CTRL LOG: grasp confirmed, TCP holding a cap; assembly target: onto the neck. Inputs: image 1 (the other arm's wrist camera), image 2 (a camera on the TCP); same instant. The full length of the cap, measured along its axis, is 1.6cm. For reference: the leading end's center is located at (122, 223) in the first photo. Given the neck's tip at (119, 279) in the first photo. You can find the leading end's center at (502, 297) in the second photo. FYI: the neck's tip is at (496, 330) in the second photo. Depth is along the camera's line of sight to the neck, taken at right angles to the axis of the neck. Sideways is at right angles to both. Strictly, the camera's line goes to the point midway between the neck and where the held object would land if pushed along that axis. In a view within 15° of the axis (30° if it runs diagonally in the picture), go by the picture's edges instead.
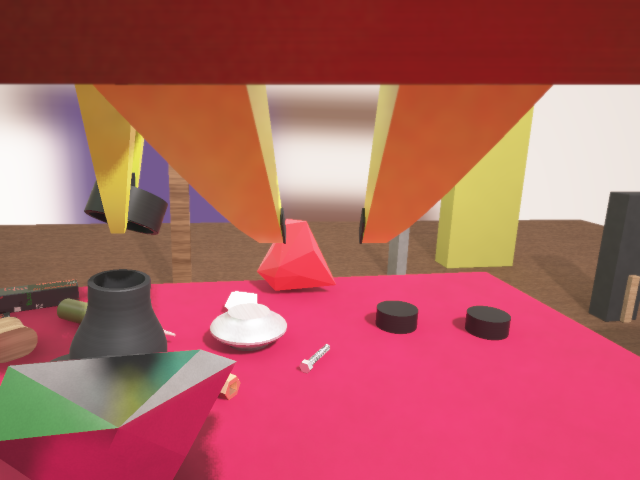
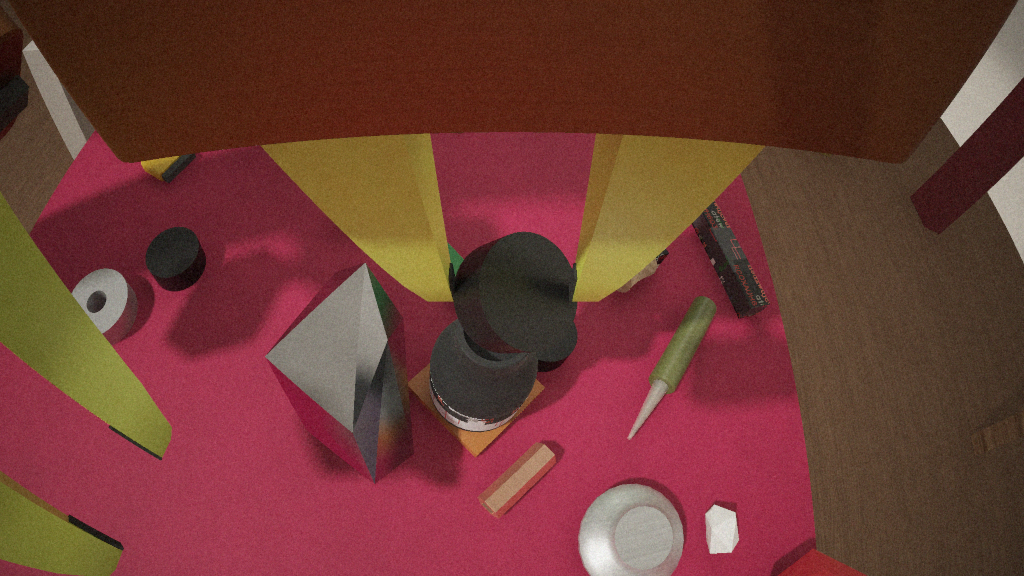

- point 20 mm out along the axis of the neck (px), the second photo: (504, 307)
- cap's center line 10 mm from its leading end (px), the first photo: (128, 204)
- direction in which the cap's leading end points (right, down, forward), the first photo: [-0.23, 0.94, -0.24]
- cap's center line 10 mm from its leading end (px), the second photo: (520, 293)
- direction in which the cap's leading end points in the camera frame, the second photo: [-0.55, 0.13, 0.82]
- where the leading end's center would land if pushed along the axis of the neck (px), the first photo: (122, 280)
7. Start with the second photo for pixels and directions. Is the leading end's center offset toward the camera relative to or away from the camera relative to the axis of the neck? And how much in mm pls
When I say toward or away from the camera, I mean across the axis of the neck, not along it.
1.8 mm toward
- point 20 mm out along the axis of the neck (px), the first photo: (119, 241)
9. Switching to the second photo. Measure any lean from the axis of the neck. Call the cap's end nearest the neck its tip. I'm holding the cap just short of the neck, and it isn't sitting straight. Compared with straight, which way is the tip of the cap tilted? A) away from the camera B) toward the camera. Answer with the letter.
A
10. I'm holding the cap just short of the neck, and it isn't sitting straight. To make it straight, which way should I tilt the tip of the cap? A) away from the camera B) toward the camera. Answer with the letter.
B
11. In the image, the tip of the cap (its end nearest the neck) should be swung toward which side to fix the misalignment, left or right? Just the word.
right
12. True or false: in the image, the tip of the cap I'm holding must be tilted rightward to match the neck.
True
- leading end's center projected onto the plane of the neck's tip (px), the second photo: (490, 333)
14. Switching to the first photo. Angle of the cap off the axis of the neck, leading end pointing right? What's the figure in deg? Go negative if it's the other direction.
-18
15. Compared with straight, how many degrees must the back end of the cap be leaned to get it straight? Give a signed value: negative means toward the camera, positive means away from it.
-24°
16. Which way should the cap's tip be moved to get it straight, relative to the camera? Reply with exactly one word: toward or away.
away
